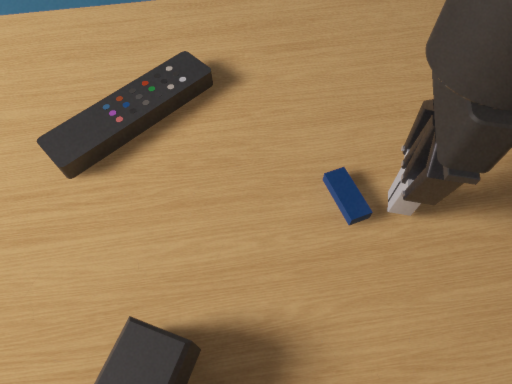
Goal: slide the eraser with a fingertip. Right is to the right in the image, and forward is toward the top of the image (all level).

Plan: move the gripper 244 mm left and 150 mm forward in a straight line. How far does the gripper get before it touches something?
About 24 mm
